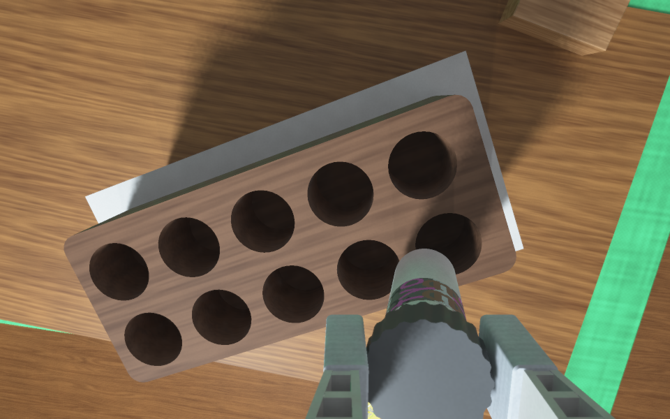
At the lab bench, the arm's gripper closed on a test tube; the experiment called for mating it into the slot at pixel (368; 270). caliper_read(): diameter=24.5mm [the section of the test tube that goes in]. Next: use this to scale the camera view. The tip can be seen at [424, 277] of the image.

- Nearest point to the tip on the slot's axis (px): [368, 277]
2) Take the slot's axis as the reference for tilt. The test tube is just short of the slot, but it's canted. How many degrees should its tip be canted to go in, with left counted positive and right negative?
+6°
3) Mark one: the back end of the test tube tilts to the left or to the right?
left
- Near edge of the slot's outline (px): [363, 240]
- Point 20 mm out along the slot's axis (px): [368, 289]
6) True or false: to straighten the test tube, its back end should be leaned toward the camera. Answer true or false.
false
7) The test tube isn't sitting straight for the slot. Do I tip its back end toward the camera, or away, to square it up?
Away
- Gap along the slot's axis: 8 mm
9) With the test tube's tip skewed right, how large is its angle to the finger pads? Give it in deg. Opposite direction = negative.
11
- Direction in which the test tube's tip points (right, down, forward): [0.19, -0.15, 0.97]
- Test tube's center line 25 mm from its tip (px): [424, 298]
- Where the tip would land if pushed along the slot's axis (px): [422, 269]
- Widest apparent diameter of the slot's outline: 64 px
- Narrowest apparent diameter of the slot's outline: 60 px
